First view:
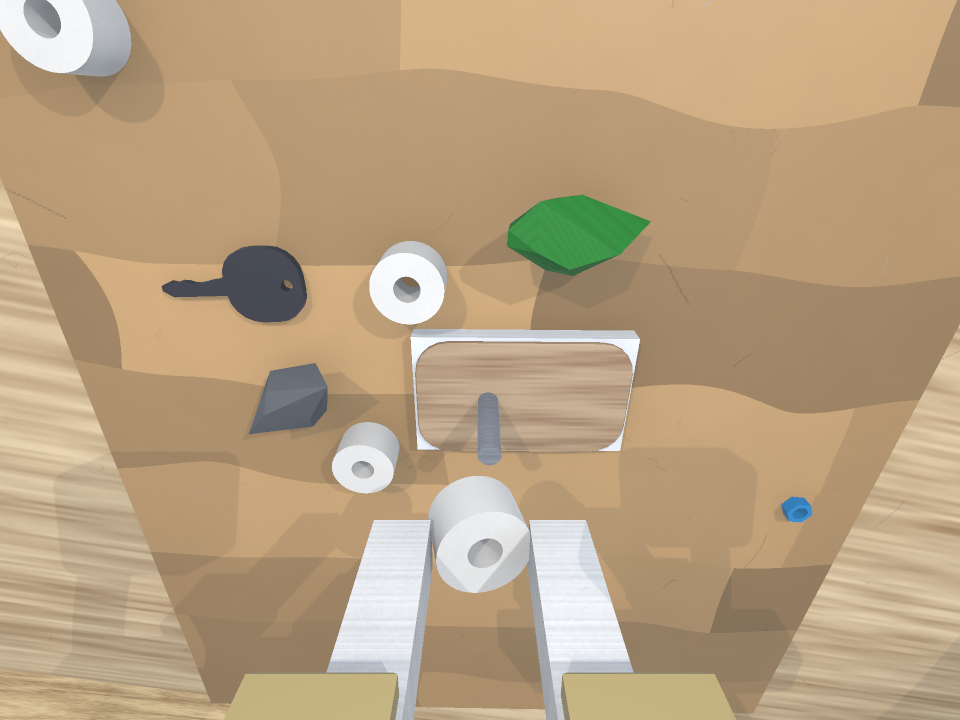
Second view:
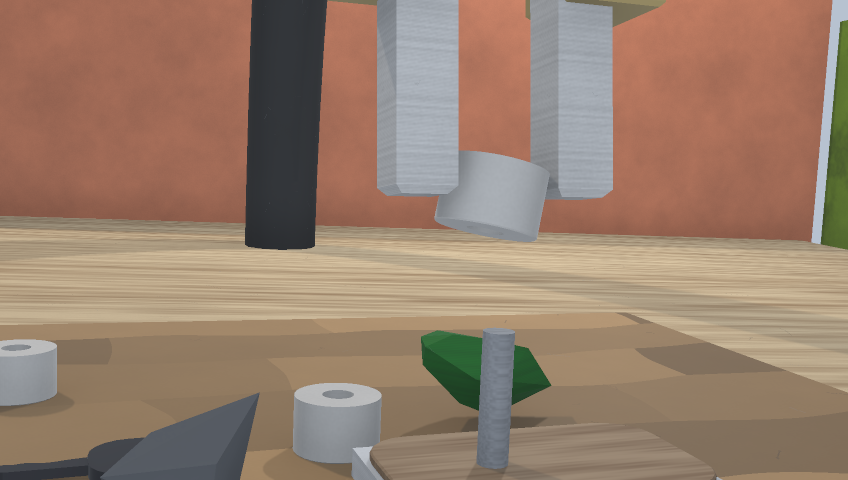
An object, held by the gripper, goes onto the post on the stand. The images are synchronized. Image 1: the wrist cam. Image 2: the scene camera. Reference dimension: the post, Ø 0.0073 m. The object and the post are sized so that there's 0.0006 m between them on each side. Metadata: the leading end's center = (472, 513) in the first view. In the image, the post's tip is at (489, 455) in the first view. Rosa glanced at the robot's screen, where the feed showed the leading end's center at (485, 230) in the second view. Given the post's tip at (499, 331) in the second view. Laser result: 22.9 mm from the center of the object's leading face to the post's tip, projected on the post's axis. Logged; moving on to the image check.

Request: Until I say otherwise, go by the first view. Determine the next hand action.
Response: Tilt the object's tail end 13 deg left and 7 deg to the far side, pivoting on its leading end. Move the object 4.9 mm right and 0.6 mm to the near side. Then slide it straight on.
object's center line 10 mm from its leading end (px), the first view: (480, 539)
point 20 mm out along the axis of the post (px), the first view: (490, 503)
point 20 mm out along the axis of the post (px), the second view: (503, 243)
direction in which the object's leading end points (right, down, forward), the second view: [-0.21, 0.97, -0.09]
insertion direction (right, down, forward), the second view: [-0.04, 0.99, 0.10]
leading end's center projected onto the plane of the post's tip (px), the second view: (480, 332)
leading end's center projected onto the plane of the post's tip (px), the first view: (473, 457)

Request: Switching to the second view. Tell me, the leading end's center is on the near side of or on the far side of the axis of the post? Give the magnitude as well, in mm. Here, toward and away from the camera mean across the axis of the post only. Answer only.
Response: near side, 2.6 mm

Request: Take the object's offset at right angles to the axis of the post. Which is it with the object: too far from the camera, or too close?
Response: Too close to the camera, 2.6 mm.

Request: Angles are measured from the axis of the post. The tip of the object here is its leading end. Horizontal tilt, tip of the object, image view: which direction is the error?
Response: Left

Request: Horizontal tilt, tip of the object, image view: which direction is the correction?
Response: Right
